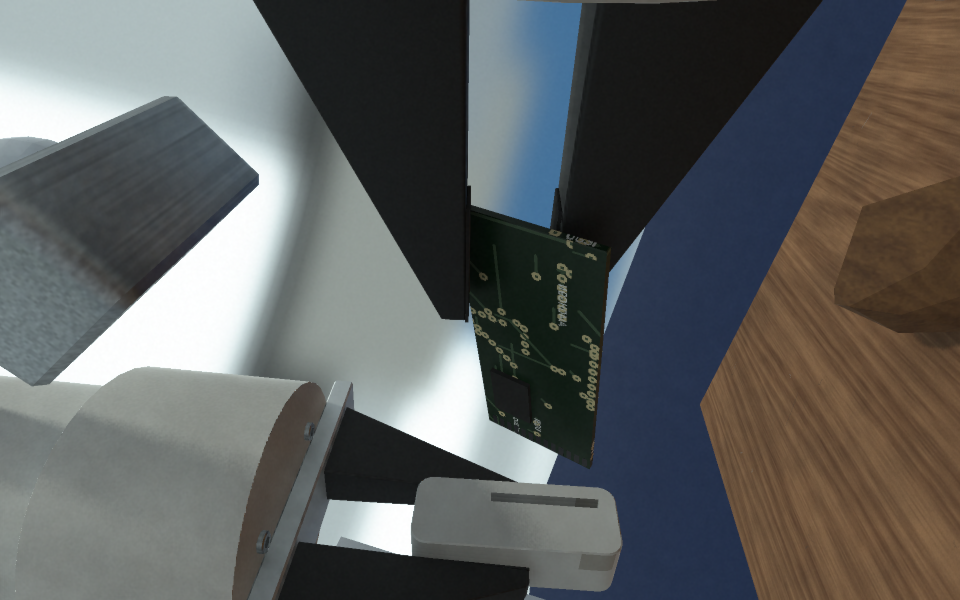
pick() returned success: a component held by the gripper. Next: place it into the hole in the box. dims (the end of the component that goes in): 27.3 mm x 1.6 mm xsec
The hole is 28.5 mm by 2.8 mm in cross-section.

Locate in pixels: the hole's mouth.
(545, 500)
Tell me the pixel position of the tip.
(538, 441)
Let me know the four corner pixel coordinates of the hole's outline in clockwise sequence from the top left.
(491, 492), (598, 499), (600, 508), (490, 501)
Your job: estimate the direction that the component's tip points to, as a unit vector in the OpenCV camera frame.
[0.10, 0.69, 0.72]
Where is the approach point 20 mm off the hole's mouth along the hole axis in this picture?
(552, 447)
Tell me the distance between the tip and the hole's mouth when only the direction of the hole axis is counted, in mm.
21.4 mm
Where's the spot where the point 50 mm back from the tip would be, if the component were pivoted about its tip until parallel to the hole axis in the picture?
(562, 261)
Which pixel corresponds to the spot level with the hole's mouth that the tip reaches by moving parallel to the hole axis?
(531, 498)
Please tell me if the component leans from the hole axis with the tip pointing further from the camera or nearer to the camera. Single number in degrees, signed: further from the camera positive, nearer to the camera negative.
14.3
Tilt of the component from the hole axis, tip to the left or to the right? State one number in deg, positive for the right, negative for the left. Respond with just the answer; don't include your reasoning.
4.9
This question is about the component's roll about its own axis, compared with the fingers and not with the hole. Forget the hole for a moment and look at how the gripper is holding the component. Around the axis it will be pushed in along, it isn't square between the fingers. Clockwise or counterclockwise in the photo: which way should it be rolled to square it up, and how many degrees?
counterclockwise, 31.0 degrees
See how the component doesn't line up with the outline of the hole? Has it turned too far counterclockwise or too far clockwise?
clockwise
